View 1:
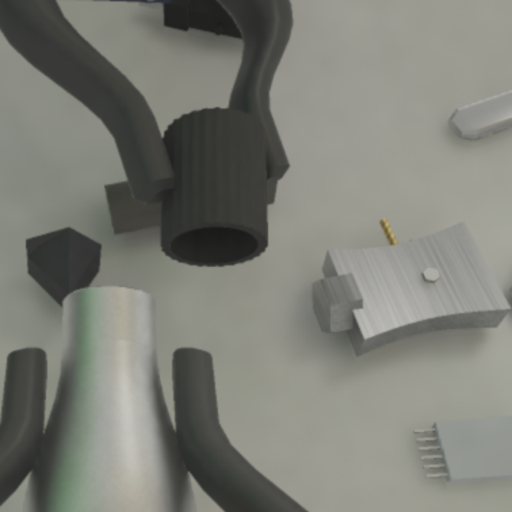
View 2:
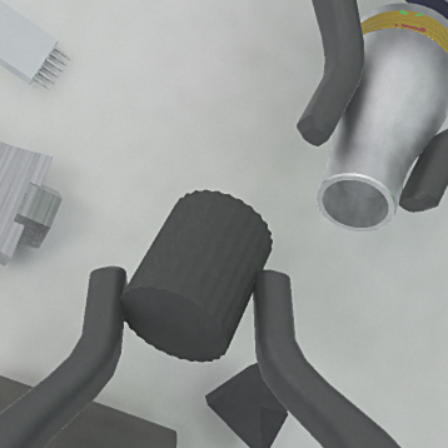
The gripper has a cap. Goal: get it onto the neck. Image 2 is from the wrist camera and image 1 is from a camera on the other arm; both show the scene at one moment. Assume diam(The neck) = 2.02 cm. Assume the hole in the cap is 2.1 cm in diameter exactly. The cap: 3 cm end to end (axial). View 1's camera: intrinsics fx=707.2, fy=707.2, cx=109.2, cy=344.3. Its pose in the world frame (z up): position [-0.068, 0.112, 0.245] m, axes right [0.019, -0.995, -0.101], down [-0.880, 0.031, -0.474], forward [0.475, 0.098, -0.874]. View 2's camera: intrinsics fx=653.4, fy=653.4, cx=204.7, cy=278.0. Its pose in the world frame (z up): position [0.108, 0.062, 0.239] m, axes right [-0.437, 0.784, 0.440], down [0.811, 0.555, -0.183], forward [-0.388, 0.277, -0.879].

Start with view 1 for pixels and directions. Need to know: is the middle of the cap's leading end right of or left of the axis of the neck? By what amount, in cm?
Right, 2.40 cm

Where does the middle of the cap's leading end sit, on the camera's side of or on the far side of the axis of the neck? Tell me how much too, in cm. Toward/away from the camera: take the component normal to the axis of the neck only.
Far side, 1.49 cm

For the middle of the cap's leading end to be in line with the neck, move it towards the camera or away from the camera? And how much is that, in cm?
Towards, 1.49 cm

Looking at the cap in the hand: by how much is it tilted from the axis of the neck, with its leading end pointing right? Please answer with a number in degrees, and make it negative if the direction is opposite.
-2.3

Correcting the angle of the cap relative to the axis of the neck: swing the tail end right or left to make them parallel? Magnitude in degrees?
Left, 2.3 degrees
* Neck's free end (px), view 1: (109, 302)
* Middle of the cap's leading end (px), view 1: (213, 246)
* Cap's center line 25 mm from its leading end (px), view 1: (213, 155)
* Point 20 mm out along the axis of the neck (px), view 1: (109, 219)
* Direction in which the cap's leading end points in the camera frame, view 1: [-0.04, 0.96, -0.28]
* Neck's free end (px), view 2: (354, 204)
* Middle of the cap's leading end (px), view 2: (222, 230)
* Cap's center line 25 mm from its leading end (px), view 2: (181, 309)
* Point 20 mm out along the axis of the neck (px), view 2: (335, 264)
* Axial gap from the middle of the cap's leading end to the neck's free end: 1.94 cm
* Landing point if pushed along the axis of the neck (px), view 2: (247, 176)
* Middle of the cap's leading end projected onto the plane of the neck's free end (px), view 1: (217, 322)
